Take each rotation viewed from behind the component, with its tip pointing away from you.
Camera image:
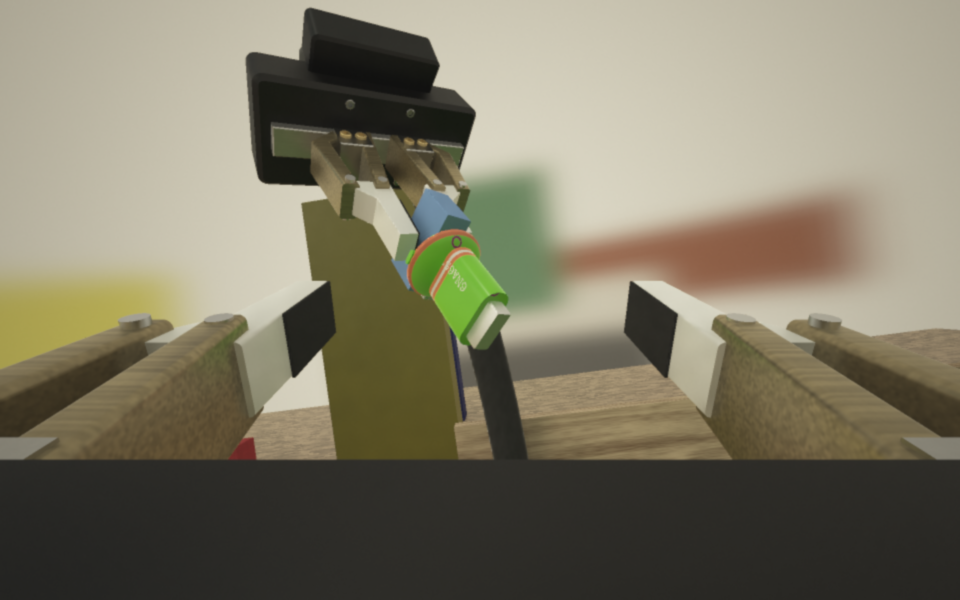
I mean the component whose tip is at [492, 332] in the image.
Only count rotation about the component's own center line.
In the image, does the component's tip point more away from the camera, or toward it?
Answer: toward
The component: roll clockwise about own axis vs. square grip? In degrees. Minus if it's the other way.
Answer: -15
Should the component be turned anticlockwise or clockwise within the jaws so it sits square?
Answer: clockwise
